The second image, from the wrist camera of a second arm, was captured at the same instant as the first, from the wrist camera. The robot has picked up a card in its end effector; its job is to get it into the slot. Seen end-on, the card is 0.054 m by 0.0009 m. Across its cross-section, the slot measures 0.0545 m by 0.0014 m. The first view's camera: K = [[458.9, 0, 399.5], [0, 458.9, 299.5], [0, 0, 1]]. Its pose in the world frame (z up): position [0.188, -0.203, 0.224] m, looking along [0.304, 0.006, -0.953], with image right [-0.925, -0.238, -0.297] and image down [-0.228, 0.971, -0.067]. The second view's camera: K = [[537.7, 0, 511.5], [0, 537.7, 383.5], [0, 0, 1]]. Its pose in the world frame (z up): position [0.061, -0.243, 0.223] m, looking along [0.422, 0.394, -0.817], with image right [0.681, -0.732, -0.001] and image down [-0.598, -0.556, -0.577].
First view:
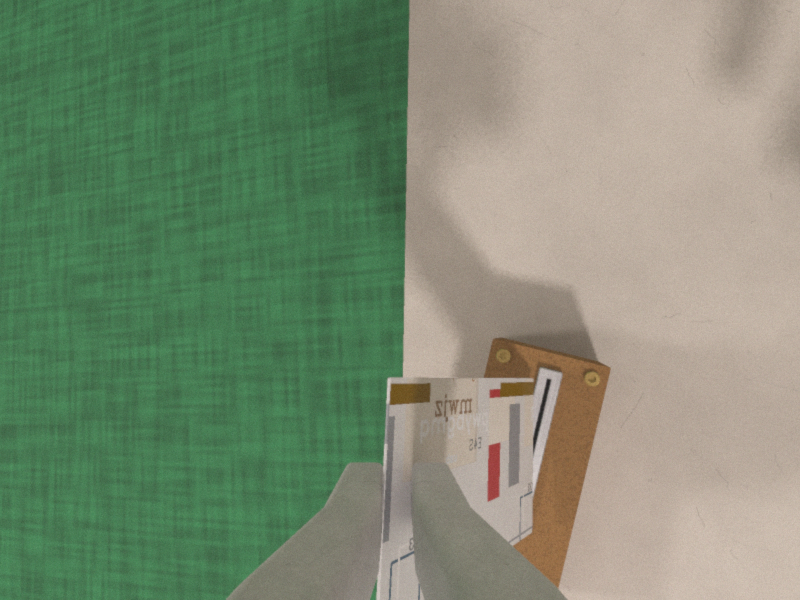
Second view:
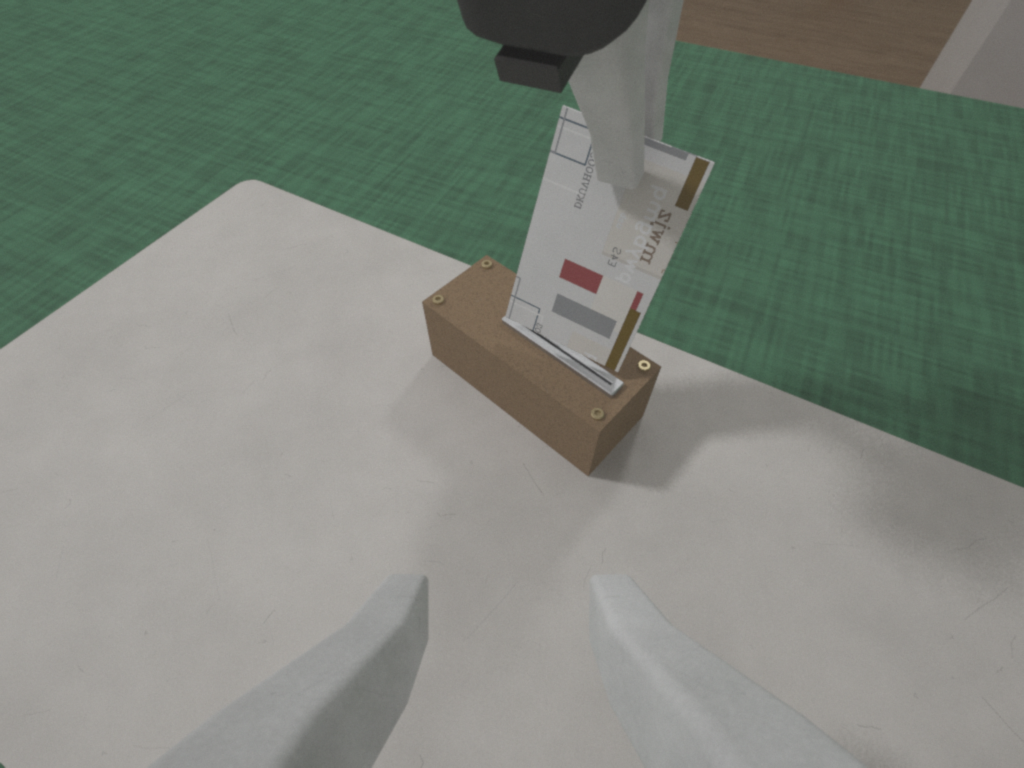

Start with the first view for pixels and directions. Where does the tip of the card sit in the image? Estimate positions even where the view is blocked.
(531, 453)
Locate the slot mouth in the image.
(532, 450)
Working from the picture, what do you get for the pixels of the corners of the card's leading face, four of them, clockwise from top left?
(531, 381), (533, 382), (532, 527), (530, 527)
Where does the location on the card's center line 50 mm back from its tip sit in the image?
(464, 476)
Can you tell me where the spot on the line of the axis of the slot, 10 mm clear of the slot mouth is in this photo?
(531, 457)
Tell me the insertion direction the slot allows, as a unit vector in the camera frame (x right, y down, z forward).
[0.30, 0.07, 0.95]
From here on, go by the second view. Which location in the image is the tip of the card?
(560, 343)
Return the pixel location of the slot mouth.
(560, 348)
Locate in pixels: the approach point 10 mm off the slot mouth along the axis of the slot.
(561, 333)
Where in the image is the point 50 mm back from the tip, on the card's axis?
(599, 234)
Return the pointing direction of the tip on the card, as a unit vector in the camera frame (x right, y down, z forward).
[-0.23, 0.75, 0.61]
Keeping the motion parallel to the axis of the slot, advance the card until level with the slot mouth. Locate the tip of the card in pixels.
(559, 348)
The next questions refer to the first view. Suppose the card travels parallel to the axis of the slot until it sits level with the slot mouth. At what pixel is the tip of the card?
(532, 451)
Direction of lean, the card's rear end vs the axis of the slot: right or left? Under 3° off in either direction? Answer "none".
left
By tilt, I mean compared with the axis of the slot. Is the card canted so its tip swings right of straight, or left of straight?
Right
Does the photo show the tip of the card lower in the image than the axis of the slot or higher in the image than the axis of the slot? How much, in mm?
lower, 0.2 mm
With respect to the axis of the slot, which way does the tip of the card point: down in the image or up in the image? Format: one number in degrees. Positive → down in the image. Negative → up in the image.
5
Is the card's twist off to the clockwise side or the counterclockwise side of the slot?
counterclockwise
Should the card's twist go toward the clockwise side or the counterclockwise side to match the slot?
clockwise
